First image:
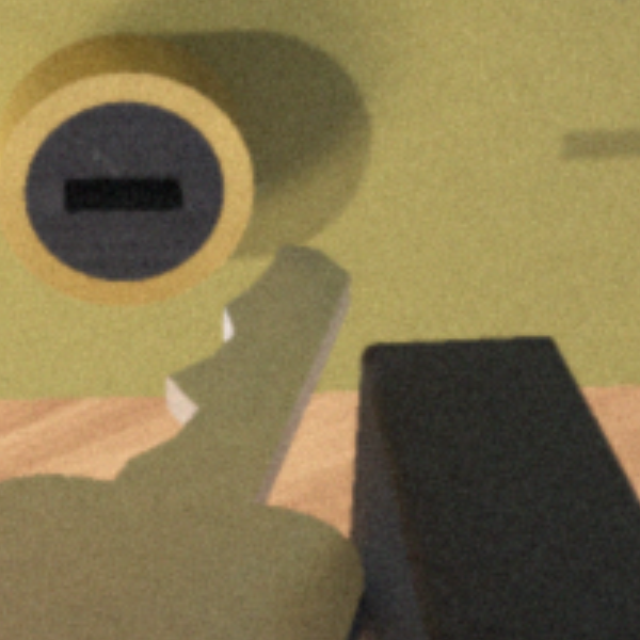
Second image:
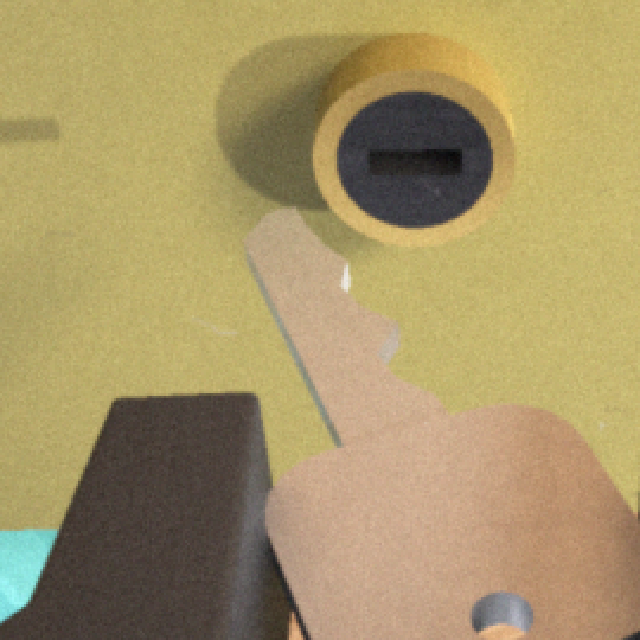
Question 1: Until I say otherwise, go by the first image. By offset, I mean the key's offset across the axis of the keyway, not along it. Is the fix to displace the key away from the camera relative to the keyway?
No

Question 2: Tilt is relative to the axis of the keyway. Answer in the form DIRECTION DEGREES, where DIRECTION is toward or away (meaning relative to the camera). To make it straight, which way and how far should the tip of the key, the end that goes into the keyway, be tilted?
toward 3.7

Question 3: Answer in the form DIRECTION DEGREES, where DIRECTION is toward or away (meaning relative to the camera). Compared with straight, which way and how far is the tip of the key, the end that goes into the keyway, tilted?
away 3.7

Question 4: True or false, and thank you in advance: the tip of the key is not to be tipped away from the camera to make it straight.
True

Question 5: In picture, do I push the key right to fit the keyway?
No

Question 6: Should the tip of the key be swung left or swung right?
It should be swung left.
